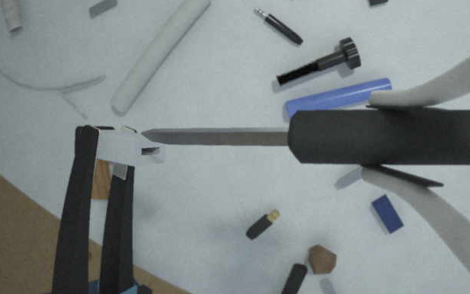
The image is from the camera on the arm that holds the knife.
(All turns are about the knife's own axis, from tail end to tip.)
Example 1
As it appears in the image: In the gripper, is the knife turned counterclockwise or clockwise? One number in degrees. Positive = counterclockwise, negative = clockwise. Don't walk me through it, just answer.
-26
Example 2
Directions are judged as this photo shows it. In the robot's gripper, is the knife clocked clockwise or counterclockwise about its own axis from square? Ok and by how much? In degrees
Clockwise, 26°
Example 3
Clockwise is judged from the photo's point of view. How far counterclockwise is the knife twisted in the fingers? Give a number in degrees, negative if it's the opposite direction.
-26
